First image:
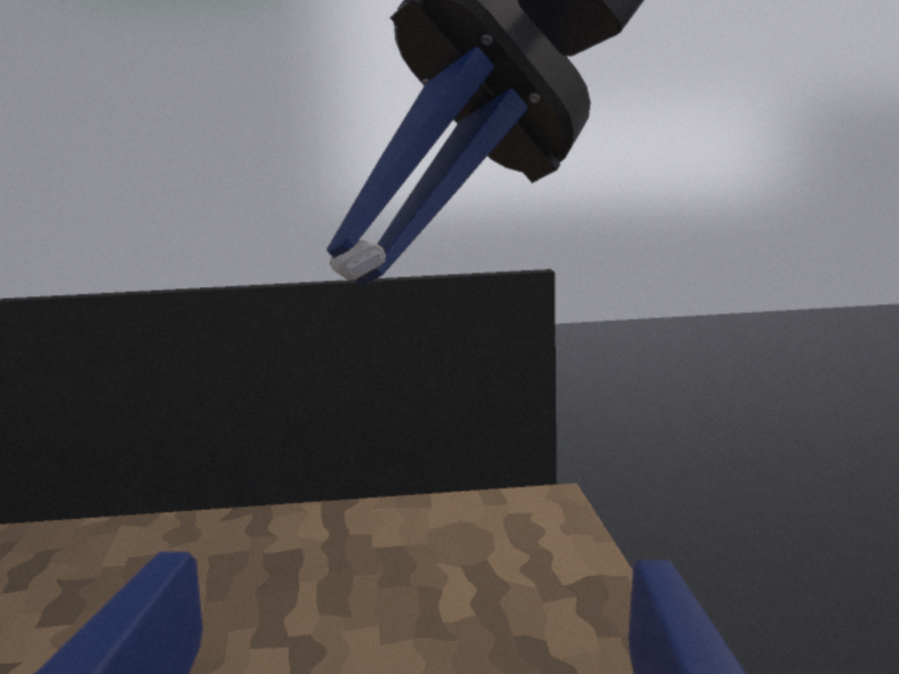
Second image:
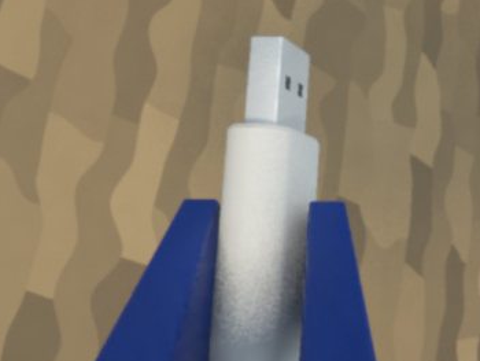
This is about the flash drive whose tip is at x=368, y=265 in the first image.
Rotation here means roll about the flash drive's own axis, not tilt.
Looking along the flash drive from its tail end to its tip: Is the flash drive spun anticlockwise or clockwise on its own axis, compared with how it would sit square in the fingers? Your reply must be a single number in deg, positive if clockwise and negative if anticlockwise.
-16
